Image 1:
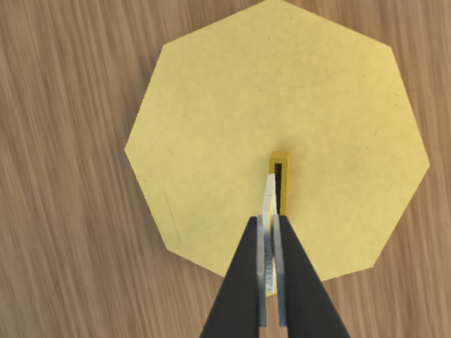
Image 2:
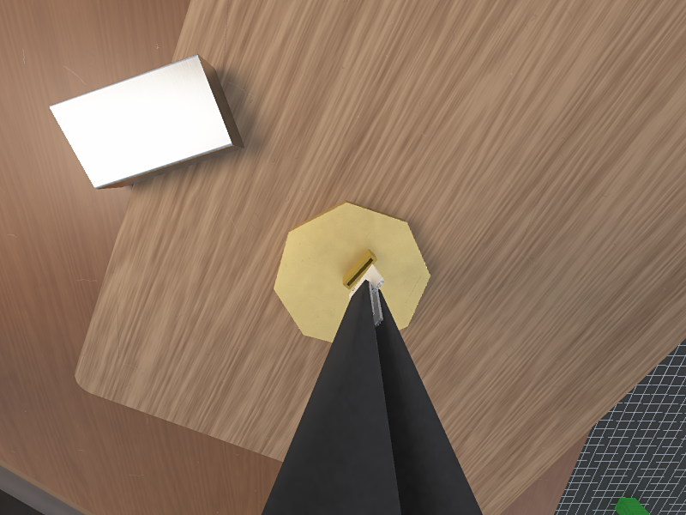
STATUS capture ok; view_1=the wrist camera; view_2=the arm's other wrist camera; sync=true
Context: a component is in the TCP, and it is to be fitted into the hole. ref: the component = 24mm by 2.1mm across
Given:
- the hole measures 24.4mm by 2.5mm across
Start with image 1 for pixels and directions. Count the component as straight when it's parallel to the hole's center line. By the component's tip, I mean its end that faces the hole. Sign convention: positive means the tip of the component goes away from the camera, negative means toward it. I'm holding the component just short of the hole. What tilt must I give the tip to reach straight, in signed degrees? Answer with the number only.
4

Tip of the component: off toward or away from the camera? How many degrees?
Toward, 4°

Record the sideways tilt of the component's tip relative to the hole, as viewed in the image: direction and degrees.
Left, 5°

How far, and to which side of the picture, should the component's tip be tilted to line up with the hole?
5° to the right

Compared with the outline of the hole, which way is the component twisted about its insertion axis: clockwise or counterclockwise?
It's twisted counterclockwise.

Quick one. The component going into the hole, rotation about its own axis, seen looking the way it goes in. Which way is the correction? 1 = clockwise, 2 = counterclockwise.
1

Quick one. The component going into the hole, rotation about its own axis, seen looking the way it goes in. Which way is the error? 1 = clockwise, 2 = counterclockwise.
2
